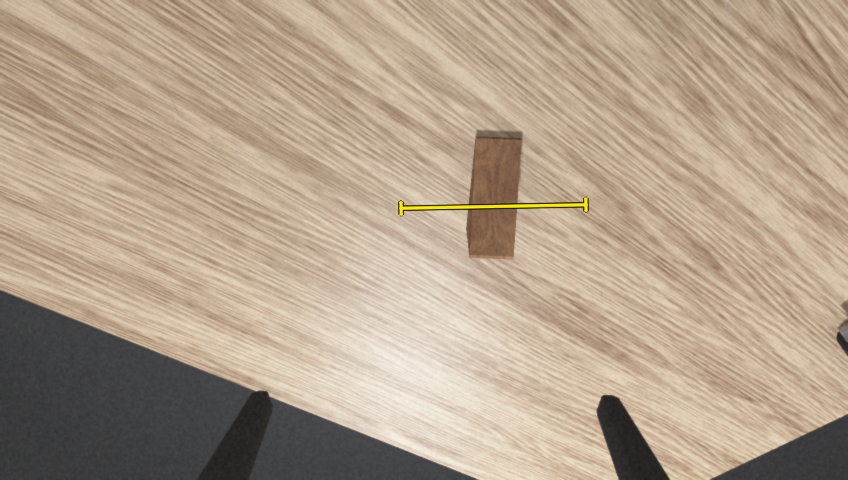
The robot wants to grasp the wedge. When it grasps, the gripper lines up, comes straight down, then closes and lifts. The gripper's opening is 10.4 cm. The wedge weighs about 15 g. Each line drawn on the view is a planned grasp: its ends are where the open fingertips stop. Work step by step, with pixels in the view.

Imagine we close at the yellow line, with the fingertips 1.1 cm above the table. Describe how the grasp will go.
Open fingertips: (401, 208) and (585, 204)
Way in: clear.
The fingers overlap it by 1.2 cm from their tips.
Width at the pads: 2.4 cm
Once gripped, the pads press on it head-on.
Weight: about 15 g
Center of mass: (491, 207), 0.1 cm horizontally from the middle of where it's gripped
The pads can hold that.
Answer: It's held firmly, and lifts cleanly.
